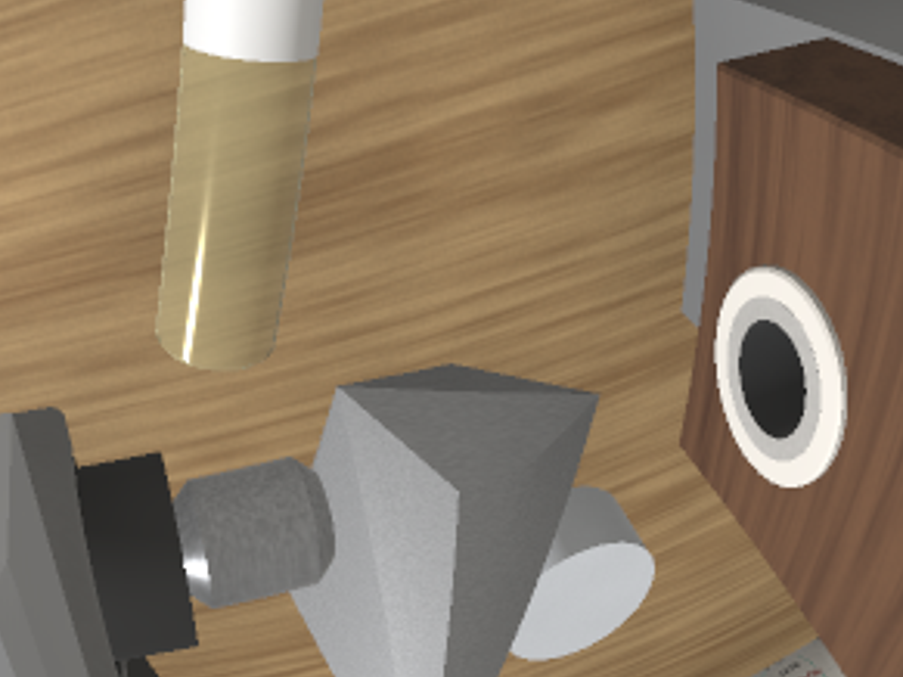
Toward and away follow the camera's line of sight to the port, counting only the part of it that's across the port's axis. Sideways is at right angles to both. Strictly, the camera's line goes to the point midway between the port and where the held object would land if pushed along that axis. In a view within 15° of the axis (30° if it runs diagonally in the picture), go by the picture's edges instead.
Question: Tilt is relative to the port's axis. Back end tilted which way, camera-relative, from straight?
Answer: Toward the camera.
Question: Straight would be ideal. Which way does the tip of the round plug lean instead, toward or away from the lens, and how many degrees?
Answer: Away from the lens, 5°
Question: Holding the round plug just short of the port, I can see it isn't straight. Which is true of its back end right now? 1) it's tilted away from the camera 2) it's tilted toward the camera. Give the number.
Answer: 2
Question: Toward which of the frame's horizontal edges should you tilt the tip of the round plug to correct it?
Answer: Toward the bottom edge
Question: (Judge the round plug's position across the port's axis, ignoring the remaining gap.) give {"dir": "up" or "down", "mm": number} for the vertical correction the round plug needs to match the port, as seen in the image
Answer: {"dir": "up", "mm": 0.8}
